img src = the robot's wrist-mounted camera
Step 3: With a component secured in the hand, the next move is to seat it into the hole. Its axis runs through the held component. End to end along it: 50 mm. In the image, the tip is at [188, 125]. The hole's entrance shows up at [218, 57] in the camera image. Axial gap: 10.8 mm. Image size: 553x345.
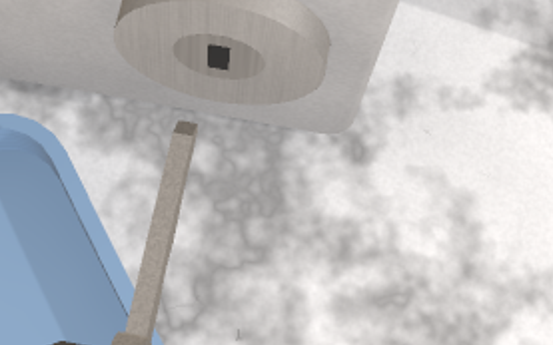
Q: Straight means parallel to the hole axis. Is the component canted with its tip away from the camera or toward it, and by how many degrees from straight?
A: Tip away from the camera, 5°
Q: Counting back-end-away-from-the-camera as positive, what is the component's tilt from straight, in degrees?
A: -5 degrees
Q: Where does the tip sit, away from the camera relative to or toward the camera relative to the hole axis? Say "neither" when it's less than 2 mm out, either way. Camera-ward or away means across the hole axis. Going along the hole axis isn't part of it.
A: neither
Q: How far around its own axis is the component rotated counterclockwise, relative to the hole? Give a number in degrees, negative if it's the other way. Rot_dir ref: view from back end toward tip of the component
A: 1
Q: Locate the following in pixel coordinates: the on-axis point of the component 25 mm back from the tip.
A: [144, 309]
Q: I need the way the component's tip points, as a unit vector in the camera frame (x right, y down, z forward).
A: [0.16, -0.90, 0.40]
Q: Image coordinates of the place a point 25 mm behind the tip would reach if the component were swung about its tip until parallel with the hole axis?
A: [149, 313]
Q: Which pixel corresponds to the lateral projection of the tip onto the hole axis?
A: [203, 130]
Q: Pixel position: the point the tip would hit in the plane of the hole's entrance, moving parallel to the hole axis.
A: [204, 51]
